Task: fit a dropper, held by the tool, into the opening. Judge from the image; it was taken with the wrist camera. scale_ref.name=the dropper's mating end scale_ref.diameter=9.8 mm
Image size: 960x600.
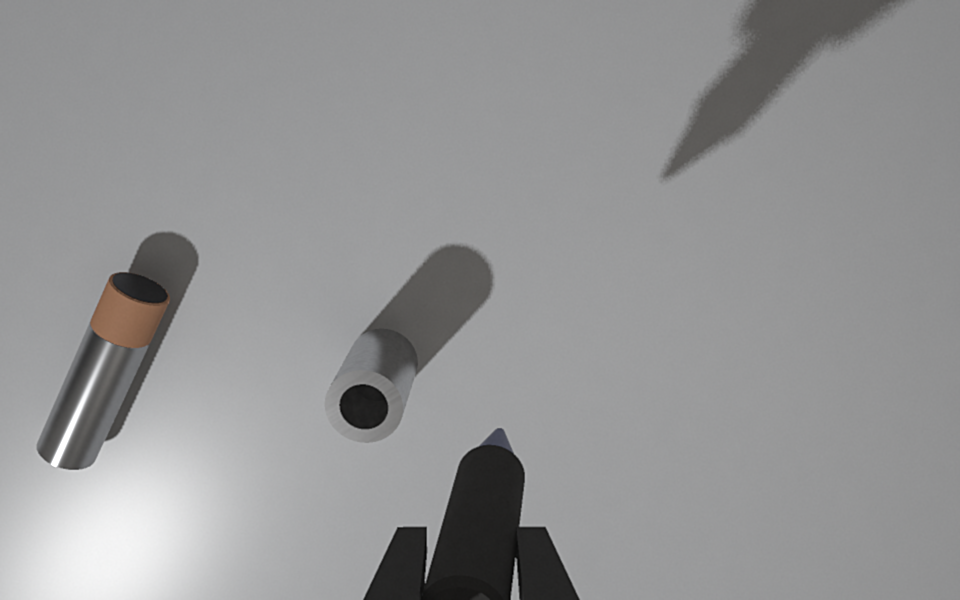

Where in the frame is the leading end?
[499, 432]
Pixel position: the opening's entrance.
[363, 407]
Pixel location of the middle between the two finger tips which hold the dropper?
[471, 539]
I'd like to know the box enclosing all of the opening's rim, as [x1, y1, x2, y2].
[339, 384, 388, 429]
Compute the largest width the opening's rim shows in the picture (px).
50 px
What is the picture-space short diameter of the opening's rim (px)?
45 px
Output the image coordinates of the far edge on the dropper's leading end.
[498, 437]
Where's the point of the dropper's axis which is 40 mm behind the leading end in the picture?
[474, 559]
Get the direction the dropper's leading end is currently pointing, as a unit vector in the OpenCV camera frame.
[0.11, -0.29, 0.95]
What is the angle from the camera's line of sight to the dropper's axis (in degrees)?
26.7°
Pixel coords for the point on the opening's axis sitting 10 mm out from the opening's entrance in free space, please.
[355, 427]
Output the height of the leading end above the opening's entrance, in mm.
23.3 mm
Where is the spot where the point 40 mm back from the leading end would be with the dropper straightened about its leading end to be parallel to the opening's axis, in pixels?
[493, 559]
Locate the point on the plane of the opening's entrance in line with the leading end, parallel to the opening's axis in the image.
[502, 383]
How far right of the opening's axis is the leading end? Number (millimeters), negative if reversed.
27.7
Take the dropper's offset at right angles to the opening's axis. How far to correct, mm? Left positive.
27.7 mm
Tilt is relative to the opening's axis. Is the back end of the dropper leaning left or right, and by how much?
Left, 3.7°
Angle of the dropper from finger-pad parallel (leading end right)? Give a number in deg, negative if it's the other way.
6.9
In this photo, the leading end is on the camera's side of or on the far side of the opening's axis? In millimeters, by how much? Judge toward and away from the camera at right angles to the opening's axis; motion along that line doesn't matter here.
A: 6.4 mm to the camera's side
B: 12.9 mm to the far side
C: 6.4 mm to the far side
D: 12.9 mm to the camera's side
D
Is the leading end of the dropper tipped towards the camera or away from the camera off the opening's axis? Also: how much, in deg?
Towards, 1.0°
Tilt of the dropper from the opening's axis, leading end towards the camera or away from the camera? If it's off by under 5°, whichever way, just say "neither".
neither
